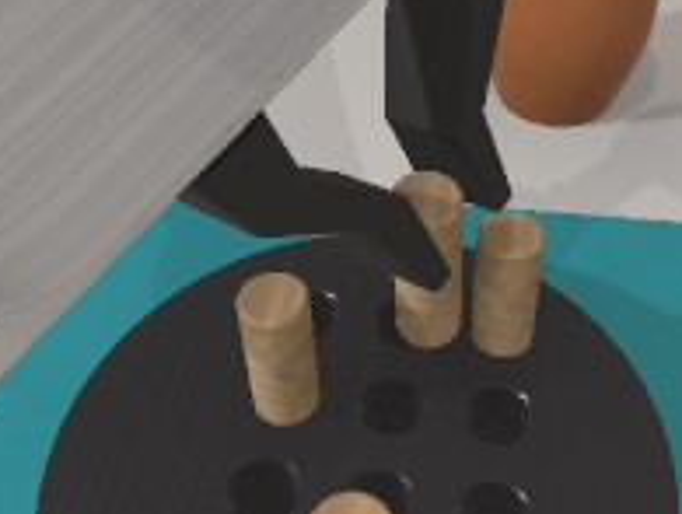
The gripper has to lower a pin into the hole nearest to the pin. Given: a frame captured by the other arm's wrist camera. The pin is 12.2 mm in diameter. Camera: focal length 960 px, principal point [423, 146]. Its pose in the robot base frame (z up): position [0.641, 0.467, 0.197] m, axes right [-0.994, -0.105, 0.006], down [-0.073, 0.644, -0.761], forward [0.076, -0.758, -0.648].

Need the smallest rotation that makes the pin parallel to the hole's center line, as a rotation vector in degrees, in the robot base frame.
[8, 0, 0]

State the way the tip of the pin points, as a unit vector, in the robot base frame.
[-0.01, -0.14, -0.99]

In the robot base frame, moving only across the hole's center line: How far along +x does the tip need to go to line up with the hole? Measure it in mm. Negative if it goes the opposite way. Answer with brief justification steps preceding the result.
Move right ≈ -4.9 mm, along [-0.99, -0.11, 0.00]
Move to the far side ≈ 4.5 mm, along [0.11, -0.99, 0.00]
x: -4.9 × -0.99 + 4.5 × 0.11 = 5.3 mm
Answer: +5.3

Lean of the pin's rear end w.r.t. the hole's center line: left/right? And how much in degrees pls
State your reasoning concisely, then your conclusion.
Tip at [428, 321]
30 mm back along its center line: [427, 229]
If it were straight, that would be at [430, 210]
The difference has a component of 3.7 px left
At about 5.84 px/mm, that's 3.7 / 5.84 = 0.6 mm
Its rear end leans asin(0.6 / 30) = 1° that way, so its tip points right
Answer: 1 deg left

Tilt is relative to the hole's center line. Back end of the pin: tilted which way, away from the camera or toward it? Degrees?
Toward the camera, 8°

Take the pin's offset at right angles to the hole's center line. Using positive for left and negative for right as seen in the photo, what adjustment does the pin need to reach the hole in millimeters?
+4.9 mm

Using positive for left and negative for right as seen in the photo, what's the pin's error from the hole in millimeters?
-4.9 mm

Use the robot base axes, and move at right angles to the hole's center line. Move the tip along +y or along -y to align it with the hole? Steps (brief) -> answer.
Move right ≈ -4.9 mm, along [-0.99, -0.11, 0.00]
Move to the far side ≈ 4.5 mm, along [0.11, -0.99, 0.00]
y: -4.9 × -0.11 + 4.5 × -0.99 = -3.9 mm
Answer: -y

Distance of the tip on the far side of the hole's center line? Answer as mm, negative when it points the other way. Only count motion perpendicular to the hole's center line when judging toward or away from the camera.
-4.5

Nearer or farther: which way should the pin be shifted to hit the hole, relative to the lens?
Farther
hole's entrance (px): [403, 321]
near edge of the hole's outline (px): [403, 346]
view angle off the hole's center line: 39 deg
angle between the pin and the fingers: 22 deg
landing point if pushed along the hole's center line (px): [428, 339]
